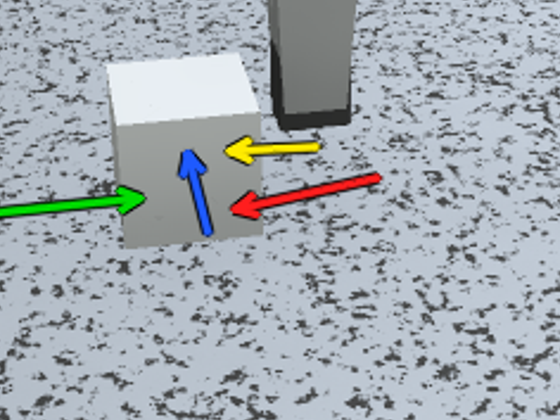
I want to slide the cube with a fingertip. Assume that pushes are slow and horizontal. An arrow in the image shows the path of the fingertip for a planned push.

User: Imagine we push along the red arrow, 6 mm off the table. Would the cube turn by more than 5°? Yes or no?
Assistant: Yes
